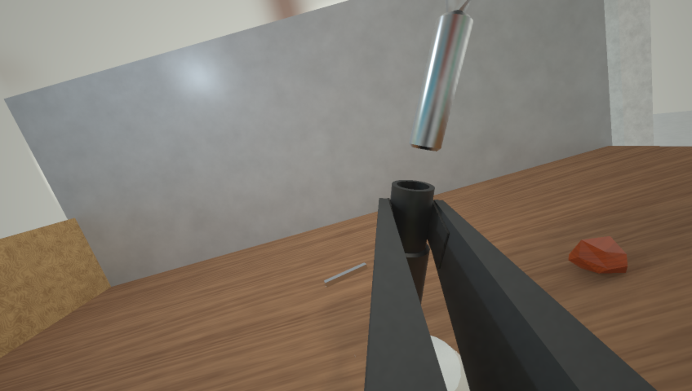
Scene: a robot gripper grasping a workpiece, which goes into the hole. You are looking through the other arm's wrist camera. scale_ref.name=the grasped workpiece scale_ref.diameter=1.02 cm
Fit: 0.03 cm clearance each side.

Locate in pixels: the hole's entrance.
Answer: [413, 185]
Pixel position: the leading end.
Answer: [424, 148]
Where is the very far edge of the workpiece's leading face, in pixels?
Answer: [423, 148]
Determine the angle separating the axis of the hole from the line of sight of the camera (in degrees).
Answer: 75 deg
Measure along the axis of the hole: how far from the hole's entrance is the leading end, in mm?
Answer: 12.2 mm
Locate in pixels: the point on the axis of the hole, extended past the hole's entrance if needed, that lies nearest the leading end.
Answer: [417, 148]
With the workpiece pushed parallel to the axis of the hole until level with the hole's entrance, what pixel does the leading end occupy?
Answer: [419, 185]
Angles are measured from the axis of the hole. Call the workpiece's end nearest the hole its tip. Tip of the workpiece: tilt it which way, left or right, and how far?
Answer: 6° to the right
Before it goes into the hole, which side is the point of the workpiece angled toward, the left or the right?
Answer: It's angled toward the left.
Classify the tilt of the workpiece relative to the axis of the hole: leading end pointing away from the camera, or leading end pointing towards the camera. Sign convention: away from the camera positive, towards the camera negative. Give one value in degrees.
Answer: -4
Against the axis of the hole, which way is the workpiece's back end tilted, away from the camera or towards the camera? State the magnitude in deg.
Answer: Away, 4 deg
